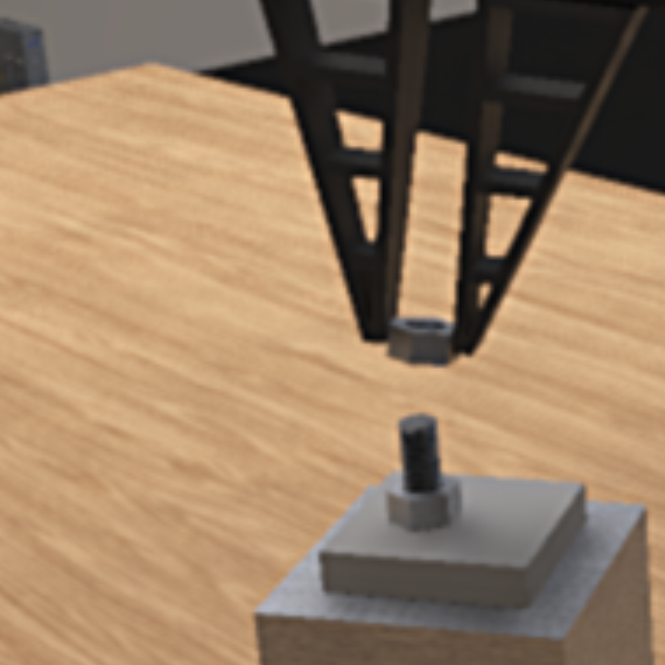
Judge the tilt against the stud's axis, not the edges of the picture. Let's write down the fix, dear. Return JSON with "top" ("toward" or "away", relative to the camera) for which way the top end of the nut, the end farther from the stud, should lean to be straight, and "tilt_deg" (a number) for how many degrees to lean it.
{"top": "toward", "tilt_deg": 6}
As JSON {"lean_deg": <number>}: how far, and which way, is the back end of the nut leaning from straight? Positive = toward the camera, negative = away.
{"lean_deg": -6}
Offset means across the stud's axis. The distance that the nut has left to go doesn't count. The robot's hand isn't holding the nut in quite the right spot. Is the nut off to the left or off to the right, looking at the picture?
It's off to the right.
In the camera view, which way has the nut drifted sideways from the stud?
To the right
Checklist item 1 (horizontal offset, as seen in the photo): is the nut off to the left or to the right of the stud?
Right
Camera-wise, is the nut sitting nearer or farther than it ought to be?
farther
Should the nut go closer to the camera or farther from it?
Closer
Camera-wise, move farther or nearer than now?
Nearer
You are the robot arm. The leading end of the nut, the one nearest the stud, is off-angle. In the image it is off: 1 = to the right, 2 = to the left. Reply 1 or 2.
2
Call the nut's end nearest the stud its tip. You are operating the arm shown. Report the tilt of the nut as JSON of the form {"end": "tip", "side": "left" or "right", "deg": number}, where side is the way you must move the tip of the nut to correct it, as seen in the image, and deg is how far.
{"end": "tip", "side": "right", "deg": 10}
